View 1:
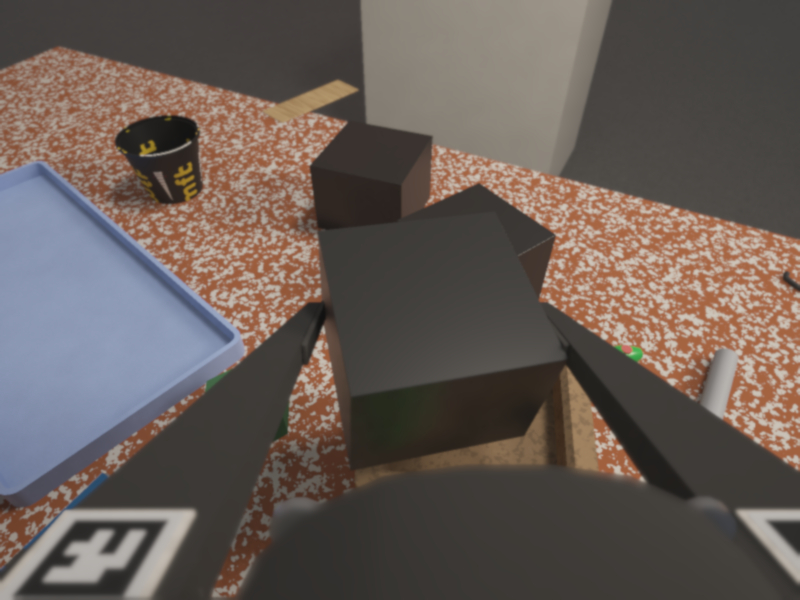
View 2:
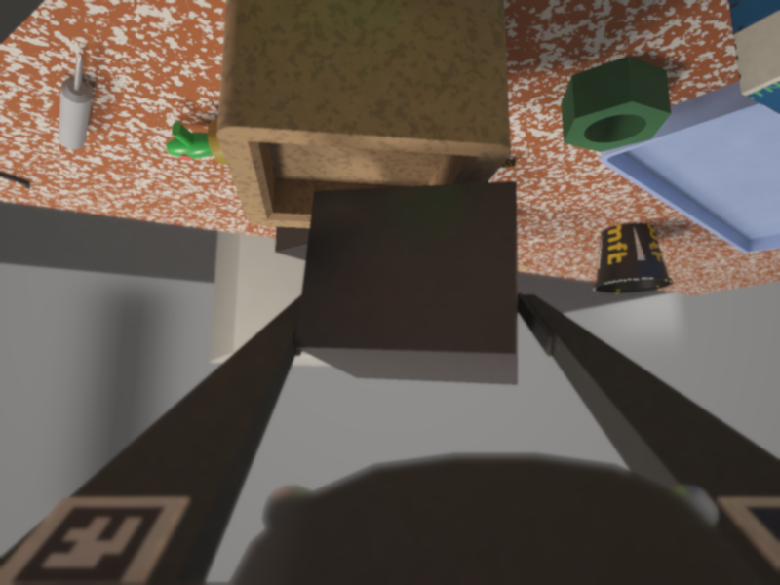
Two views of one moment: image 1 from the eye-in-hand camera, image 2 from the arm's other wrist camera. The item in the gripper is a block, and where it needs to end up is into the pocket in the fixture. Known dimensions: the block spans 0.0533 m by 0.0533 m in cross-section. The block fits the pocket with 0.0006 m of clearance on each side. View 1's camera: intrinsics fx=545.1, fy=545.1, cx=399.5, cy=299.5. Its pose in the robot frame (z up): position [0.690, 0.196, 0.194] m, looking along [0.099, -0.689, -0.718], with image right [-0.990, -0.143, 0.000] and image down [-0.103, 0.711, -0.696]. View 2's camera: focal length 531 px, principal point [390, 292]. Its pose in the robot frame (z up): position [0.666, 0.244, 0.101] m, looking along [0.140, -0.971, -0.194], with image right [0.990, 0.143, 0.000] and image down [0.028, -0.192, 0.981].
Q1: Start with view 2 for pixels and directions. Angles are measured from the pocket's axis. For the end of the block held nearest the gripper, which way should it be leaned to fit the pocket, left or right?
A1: right
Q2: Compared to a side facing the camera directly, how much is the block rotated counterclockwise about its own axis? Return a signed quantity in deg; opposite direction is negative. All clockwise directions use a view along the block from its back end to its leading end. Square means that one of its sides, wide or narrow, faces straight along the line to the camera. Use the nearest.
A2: 10.7
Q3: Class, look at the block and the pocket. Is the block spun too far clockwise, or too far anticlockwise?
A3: anticlockwise
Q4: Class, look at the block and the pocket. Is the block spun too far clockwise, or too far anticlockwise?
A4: anticlockwise
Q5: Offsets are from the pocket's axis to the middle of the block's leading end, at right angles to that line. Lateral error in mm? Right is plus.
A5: 20.9 mm
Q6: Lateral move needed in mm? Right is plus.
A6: -20.9 mm
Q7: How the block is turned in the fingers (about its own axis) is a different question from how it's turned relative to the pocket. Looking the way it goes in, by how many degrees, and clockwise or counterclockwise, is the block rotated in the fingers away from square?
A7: It's rotated 13.3° counterclockwise away from square.
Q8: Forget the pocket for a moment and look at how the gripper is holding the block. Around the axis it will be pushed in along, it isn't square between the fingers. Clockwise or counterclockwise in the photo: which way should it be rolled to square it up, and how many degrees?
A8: clockwise, 13.3 degrees
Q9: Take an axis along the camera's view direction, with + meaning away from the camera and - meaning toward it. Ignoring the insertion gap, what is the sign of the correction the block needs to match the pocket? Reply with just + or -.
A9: -
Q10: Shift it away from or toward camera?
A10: Toward
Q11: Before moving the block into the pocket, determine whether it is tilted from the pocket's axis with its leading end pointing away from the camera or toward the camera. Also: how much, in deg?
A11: 5.3 deg away
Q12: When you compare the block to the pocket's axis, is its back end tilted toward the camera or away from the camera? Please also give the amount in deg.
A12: 5.3 deg toward
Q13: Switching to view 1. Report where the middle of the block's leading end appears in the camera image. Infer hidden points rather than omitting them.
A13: [417, 375]
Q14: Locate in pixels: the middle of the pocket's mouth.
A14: [480, 402]
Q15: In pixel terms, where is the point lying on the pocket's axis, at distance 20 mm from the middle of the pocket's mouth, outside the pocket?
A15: [487, 365]
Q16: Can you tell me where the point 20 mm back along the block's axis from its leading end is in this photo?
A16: [424, 340]
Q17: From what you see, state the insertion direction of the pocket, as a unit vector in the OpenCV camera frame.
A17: [0.00, 0.70, 0.72]
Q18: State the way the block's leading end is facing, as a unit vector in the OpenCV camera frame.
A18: [-0.07, 0.63, 0.78]
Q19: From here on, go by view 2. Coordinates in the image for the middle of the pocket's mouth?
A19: [358, 193]
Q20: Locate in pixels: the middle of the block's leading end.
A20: [427, 227]
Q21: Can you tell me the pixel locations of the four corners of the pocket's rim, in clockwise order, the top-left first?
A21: [256, 145], [472, 159], [427, 225], [272, 218]
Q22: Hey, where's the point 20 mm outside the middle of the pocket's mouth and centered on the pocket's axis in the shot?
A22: [357, 257]
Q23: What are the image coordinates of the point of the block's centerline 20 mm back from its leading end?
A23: [424, 290]
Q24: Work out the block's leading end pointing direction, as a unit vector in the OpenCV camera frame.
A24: [0.07, -0.96, 0.28]
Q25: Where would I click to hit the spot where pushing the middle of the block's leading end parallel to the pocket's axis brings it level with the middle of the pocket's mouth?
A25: [427, 197]
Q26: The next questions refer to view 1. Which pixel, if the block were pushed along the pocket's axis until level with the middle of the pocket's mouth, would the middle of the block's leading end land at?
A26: [416, 393]
